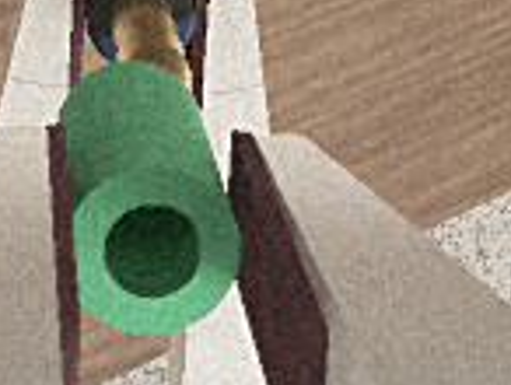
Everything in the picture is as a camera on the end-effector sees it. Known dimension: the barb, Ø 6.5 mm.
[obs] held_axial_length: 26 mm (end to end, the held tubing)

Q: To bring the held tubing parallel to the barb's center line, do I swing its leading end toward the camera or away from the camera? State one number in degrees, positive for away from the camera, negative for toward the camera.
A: 0
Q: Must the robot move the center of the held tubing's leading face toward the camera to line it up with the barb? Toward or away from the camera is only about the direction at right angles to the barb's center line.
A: No
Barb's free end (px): (161, 98)
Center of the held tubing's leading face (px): (129, 130)
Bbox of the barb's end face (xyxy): [134, 71, 189, 125]
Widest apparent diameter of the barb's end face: 56 px
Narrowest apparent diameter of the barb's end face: 53 px
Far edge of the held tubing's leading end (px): (144, 197)
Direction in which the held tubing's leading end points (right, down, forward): [-0.06, -0.14, 0.99]
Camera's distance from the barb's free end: 16.1 cm
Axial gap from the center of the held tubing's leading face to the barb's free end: 11 mm
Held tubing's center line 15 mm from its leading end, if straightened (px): (141, 194)
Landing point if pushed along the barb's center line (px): (121, 90)
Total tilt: 0°
